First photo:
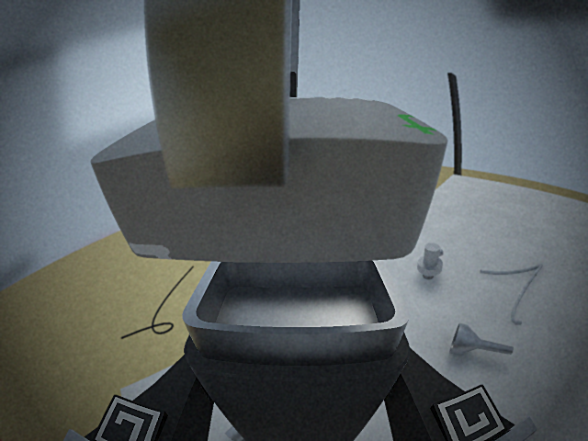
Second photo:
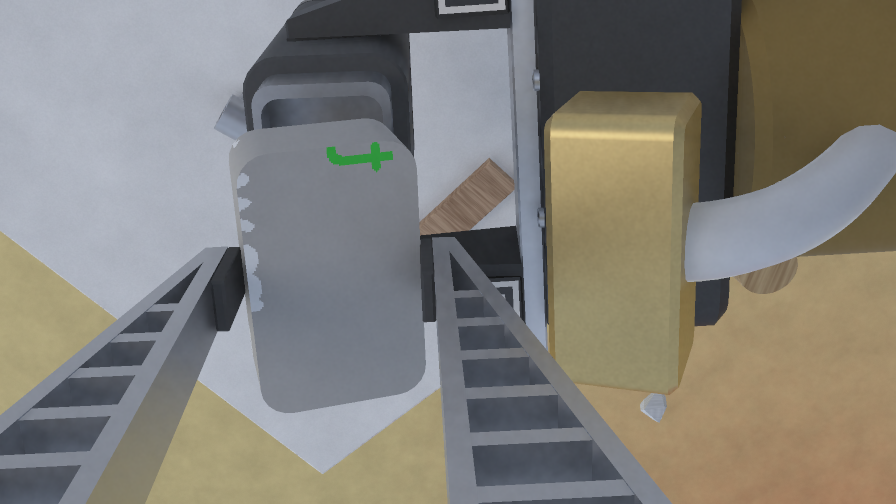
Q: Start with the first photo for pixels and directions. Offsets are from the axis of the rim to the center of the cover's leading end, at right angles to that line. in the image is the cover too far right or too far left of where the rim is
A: too far left

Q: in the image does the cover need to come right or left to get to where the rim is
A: right

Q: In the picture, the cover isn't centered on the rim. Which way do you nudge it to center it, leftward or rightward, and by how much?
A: Rightward, 5 mm

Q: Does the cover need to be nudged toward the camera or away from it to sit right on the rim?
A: Toward it

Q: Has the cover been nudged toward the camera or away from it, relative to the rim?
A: Away from it

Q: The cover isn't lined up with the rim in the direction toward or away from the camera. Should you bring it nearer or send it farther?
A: Nearer

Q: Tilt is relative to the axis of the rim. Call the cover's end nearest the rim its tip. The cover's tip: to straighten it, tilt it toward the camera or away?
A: Toward, by 14°.

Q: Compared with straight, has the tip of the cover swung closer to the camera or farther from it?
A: farther
